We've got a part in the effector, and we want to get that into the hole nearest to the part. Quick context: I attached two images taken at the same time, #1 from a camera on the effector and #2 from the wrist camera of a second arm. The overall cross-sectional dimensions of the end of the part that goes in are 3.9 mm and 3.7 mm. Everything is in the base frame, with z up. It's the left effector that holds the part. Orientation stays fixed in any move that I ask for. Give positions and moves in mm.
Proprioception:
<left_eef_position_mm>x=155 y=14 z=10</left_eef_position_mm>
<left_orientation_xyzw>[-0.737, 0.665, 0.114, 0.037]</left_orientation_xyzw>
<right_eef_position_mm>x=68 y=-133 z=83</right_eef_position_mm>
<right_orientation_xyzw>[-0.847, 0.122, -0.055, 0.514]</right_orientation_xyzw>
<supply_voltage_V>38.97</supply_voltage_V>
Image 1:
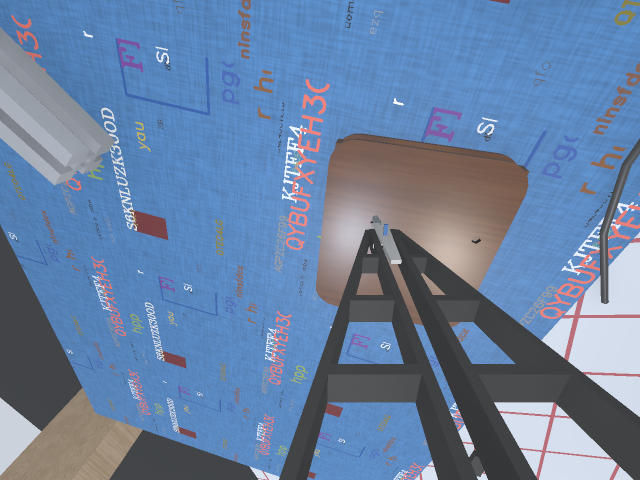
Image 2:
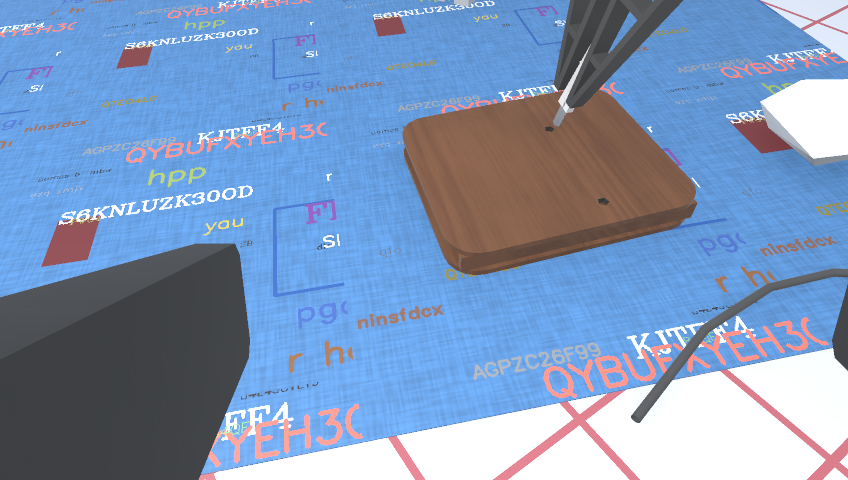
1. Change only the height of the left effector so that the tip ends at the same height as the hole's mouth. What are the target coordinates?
x=155 y=14 z=8
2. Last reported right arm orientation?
[-0.847, 0.122, -0.055, 0.514]
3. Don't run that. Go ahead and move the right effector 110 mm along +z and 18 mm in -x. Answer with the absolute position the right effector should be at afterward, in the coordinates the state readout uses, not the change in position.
x=50 y=-133 z=193
